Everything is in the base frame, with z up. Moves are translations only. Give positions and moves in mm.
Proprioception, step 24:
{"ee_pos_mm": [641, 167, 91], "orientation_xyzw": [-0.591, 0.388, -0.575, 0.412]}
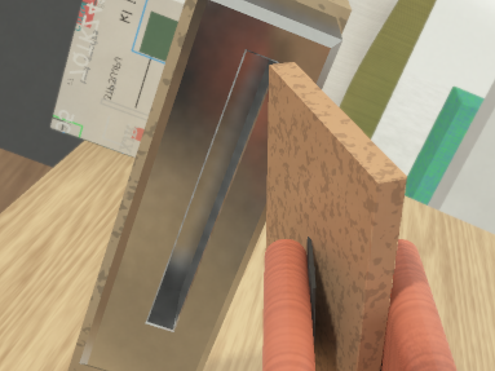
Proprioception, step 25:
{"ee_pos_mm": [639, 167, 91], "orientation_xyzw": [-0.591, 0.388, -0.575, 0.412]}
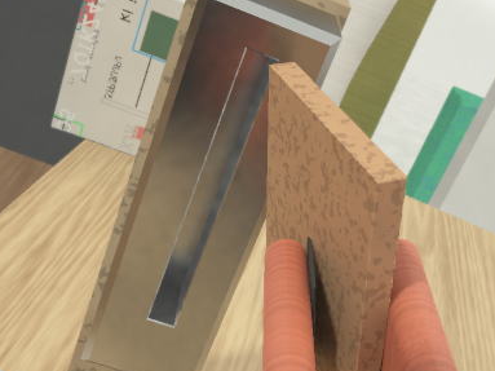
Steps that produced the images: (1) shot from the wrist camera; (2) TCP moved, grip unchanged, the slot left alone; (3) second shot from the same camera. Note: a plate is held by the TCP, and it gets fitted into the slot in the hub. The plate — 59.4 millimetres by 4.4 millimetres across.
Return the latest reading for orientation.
[-0.591, 0.388, -0.575, 0.412]
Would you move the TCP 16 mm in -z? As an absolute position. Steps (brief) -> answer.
Now at [639, 167, 91]
Move by [0, 0, -16]
x: 639 + 0 = 639
y: 167 + 0 = 167
z: 91 - 16 = 75
Answer: [639, 167, 75]
